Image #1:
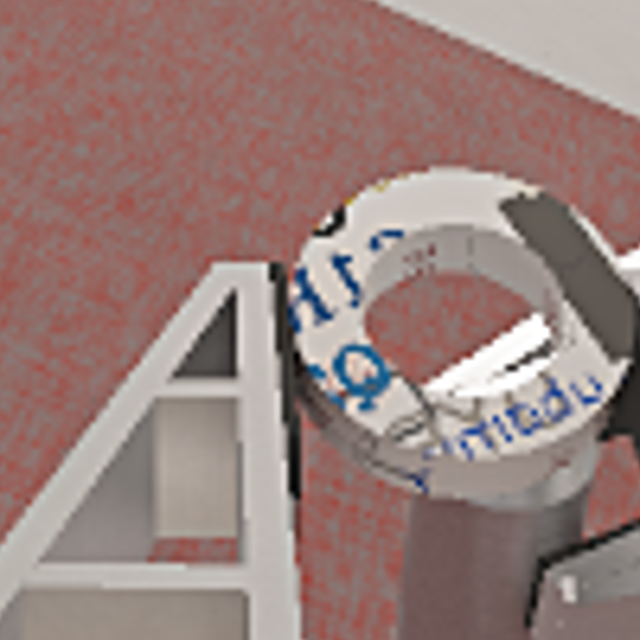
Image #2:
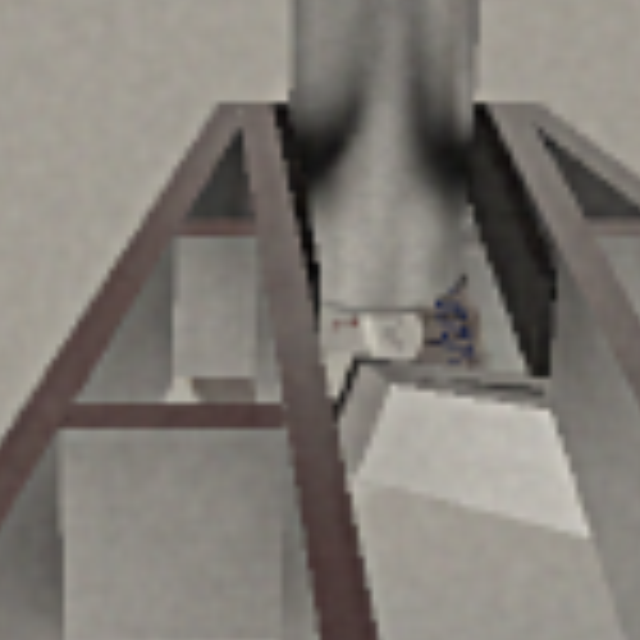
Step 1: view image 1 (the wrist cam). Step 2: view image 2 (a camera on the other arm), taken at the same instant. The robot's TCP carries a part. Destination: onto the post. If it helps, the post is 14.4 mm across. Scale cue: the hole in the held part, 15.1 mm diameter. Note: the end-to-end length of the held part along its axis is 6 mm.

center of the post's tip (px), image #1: [508, 426]
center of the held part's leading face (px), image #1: [453, 353]
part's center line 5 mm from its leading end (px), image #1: [460, 317]
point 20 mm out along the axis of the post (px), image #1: [536, 231]
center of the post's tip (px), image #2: [371, 286]
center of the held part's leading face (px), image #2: [333, 345]
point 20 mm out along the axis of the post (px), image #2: [361, 496]
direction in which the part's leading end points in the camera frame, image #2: [-0.22, -0.83, -0.51]
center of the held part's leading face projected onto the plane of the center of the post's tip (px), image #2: [336, 263]
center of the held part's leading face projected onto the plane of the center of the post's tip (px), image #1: [445, 424]

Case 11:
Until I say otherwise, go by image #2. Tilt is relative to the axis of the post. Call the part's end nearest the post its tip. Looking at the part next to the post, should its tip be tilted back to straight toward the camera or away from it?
Its tip should be tilted back away from the camera.

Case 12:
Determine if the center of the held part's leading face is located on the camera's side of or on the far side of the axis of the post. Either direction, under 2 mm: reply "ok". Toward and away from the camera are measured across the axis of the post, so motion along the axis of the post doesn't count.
far side

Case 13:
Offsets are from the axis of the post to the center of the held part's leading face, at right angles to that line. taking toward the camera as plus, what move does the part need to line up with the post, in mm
+4.0 mm

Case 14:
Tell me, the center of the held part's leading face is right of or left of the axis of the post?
left

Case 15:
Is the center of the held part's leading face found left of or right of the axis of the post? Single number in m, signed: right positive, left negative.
-0.0029

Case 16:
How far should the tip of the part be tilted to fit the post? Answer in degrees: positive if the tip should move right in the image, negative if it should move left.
+12°

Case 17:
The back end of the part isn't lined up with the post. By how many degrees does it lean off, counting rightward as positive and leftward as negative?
+12°
